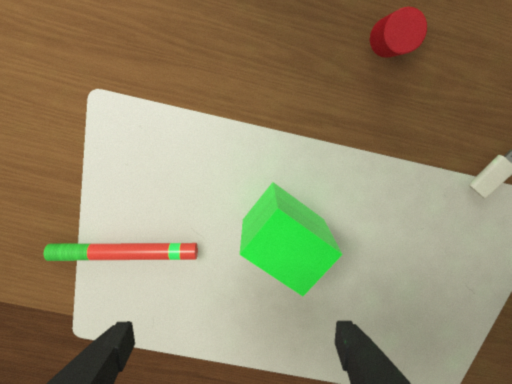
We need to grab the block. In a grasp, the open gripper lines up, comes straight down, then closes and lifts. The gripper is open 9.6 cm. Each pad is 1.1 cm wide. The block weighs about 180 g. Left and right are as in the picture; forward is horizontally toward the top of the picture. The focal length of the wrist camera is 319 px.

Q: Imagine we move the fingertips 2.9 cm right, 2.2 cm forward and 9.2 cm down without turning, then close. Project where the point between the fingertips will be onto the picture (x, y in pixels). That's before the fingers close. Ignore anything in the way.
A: [281, 216]

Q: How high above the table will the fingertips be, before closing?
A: 6.4 cm

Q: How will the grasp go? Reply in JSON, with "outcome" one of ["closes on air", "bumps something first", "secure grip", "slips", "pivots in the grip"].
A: {"outcome": "slips"}

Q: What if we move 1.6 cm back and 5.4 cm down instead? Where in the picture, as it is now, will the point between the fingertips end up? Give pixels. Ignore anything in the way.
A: [240, 293]

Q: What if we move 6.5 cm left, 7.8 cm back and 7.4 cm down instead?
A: [158, 345]

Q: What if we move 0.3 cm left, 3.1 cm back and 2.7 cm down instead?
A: [233, 342]

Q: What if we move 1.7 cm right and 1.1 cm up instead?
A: [271, 350]

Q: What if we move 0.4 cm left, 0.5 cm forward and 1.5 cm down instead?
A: [229, 304]
